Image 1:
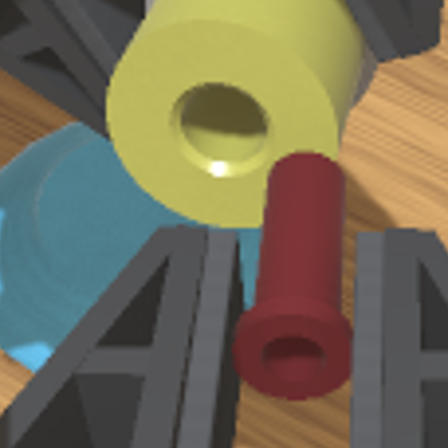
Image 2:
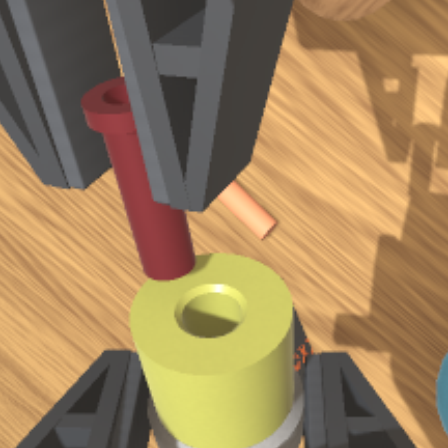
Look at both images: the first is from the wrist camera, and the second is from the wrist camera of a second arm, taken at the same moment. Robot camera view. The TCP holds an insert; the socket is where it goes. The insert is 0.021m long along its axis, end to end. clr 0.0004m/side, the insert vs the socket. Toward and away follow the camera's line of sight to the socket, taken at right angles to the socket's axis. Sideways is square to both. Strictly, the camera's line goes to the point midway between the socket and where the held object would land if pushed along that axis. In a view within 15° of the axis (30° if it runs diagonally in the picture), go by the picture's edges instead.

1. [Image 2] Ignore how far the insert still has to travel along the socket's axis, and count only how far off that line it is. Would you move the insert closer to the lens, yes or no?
Yes

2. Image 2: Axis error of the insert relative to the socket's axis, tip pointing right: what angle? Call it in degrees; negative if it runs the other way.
2.0

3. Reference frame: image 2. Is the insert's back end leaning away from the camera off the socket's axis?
Yes

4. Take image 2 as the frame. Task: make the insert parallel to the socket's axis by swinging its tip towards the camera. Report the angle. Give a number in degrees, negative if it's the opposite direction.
-8.2
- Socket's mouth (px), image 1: (221, 130)
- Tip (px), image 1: (306, 183)
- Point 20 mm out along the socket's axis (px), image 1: (165, 264)
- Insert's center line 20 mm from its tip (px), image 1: (294, 345)
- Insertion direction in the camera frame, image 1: [0.12, -0.66, 0.74]
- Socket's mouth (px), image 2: (211, 310)
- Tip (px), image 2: (169, 264)
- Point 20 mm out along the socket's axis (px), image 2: (188, 172)
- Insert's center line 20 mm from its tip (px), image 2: (129, 108)
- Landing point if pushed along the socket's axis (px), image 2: (171, 274)
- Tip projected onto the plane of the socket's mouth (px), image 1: (310, 172)

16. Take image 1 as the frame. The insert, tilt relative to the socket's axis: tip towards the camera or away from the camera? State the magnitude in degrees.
Towards, 2.9°

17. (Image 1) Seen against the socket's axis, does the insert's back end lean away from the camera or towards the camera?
Away
